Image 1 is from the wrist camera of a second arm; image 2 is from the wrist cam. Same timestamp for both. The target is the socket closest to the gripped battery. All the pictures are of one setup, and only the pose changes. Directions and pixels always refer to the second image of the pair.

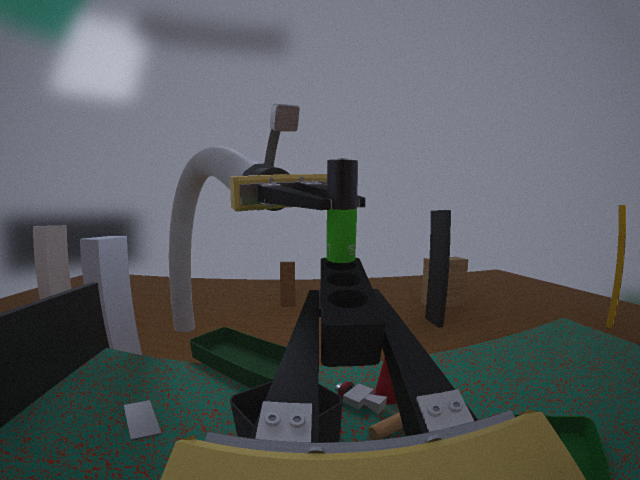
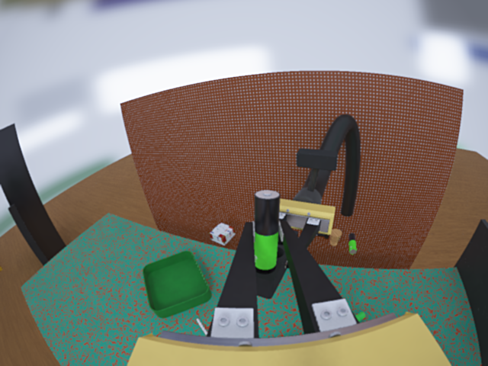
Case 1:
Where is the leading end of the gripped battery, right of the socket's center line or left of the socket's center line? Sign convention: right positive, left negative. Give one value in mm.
0.3

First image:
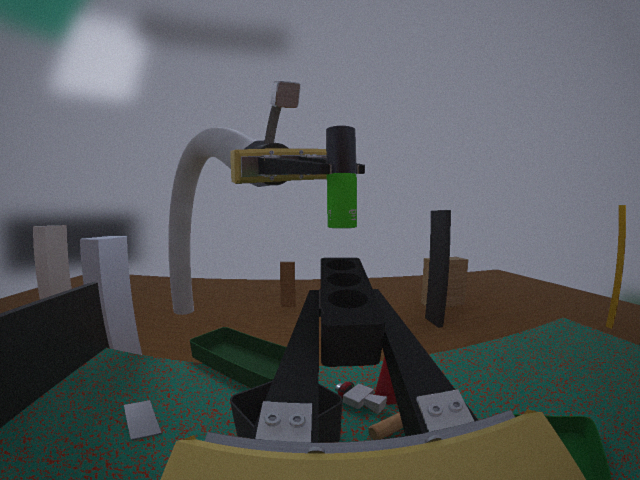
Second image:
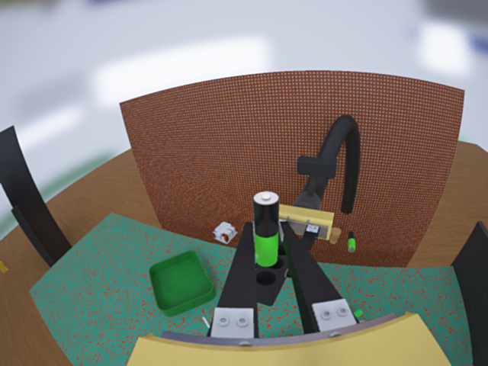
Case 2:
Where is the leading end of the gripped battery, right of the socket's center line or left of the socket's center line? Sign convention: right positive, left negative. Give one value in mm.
-0.5

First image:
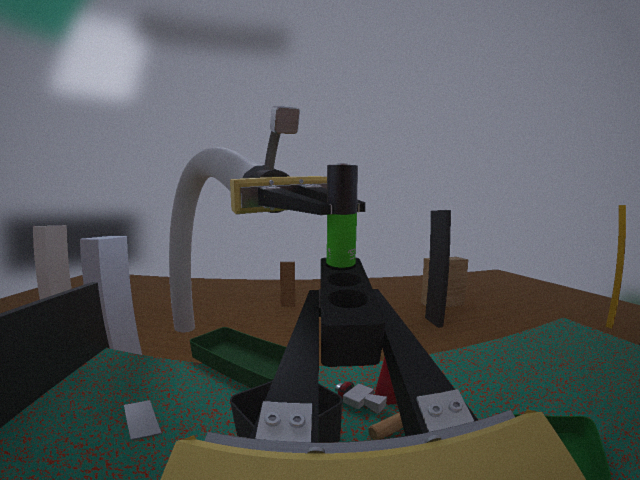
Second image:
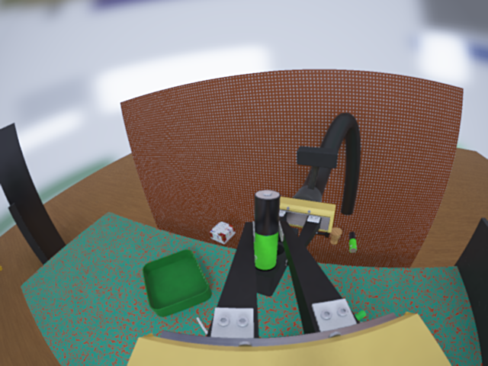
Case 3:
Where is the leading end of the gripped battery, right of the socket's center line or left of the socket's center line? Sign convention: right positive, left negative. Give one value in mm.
0.0

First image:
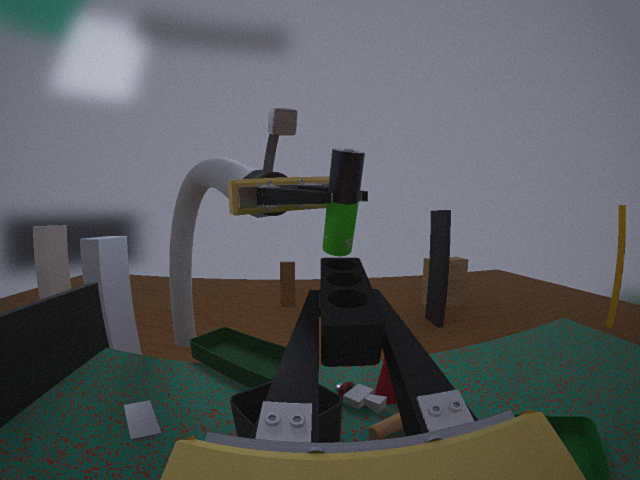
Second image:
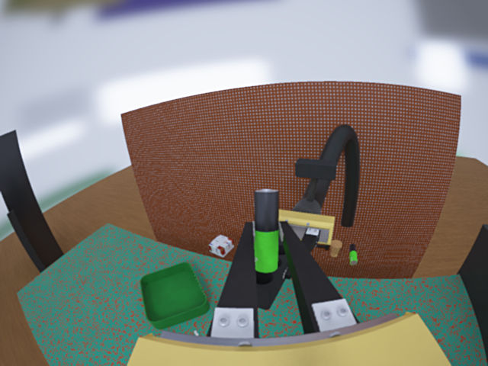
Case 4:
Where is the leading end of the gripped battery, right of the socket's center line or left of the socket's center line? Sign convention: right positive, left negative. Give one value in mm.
3.3

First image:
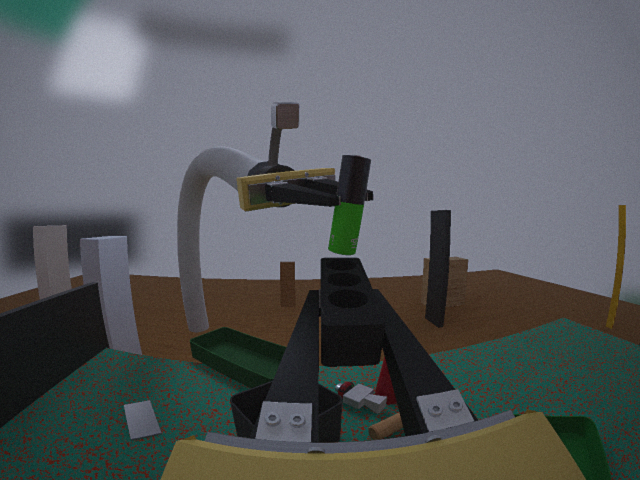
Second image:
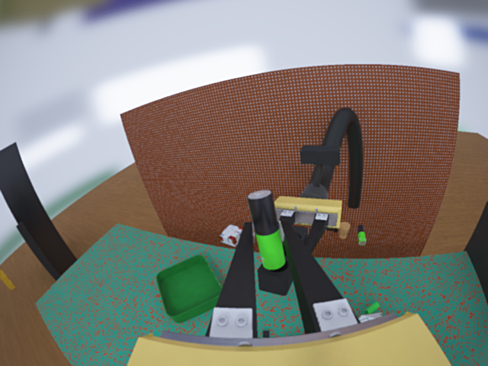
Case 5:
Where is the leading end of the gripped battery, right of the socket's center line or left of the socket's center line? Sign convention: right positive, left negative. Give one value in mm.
-3.4
